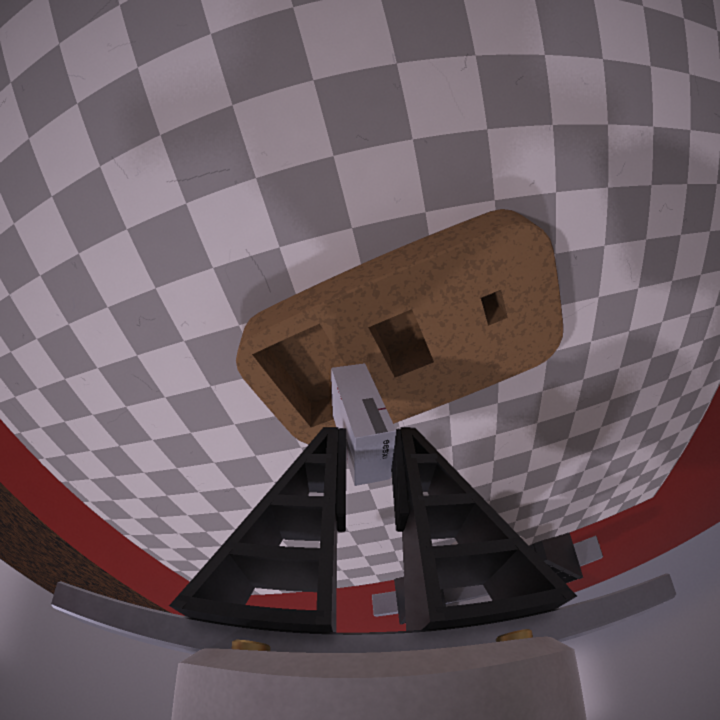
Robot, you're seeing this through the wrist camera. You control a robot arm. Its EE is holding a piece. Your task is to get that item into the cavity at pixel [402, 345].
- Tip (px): (348,390)
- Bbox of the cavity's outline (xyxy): [368, 309, 434, 377]
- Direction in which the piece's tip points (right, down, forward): [-0.25, -0.54, 0.80]
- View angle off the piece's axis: 40°
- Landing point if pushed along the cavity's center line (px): (346,369)
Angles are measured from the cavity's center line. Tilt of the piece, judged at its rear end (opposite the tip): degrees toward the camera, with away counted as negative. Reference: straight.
2°
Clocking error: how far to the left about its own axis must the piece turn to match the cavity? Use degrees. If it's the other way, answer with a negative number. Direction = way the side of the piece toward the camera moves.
+26
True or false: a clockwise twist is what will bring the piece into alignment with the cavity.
False
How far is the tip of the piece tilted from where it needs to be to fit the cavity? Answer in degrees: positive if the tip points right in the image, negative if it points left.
-10°
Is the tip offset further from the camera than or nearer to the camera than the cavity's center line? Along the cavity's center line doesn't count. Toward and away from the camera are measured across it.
Further
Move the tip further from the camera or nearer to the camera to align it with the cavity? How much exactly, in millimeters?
4.6 mm nearer
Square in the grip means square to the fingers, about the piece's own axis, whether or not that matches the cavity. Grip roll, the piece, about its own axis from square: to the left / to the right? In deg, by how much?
1° left
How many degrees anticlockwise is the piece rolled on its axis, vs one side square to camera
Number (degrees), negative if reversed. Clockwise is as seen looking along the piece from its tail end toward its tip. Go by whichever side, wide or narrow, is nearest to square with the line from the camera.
-15
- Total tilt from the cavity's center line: 10°
